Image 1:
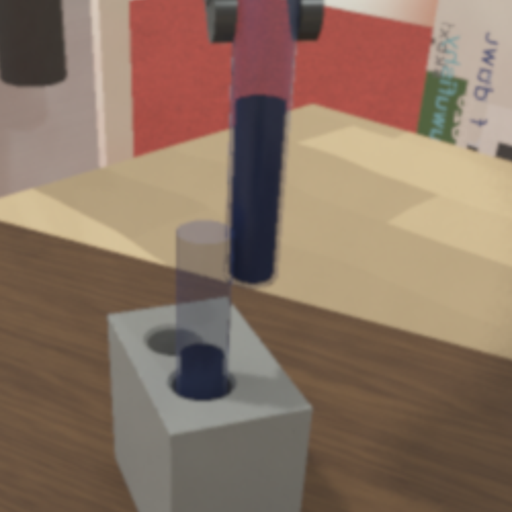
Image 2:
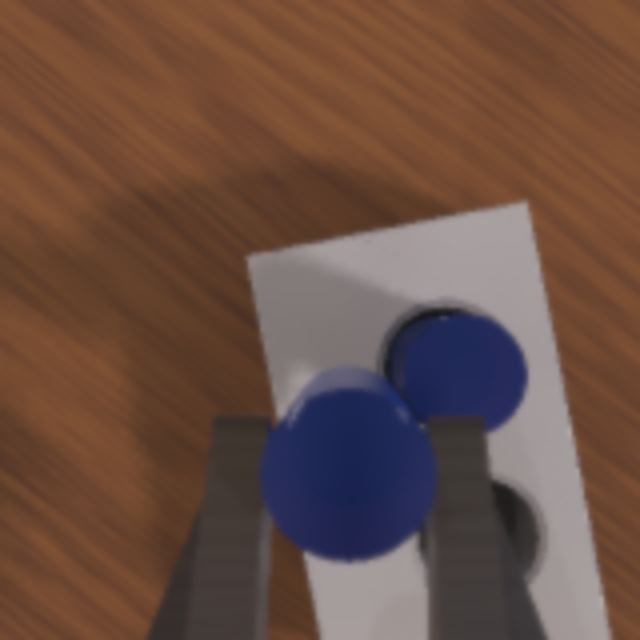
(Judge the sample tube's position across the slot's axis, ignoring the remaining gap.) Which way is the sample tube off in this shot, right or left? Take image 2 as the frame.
It's off to the left.
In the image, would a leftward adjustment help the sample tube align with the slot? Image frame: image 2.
No
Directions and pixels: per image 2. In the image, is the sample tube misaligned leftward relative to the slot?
Yes
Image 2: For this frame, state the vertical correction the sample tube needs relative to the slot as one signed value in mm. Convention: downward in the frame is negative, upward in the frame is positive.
-16.9 mm
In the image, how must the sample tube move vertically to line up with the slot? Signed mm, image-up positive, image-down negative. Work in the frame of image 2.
-16.9 mm
